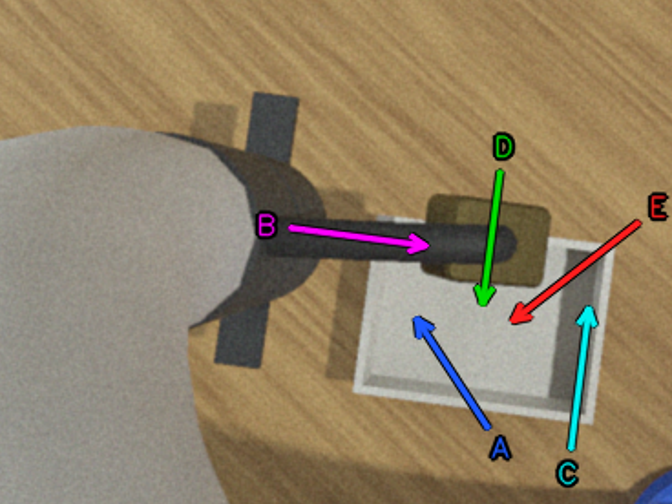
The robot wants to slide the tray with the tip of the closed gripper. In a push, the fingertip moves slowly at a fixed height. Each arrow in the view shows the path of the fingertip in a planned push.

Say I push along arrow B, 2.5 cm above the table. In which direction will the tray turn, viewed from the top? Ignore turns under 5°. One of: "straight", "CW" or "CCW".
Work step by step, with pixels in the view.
The push goes from (291, 227) to (425, 245).
In the view, it goes mostly right.
The center of mass is at (485, 313). Projected to the push's height, it's at (484, 317).
The push's line passes above the center of mass.
Pushing right, above the center of mass, turns it clockwise.
Answer: CW
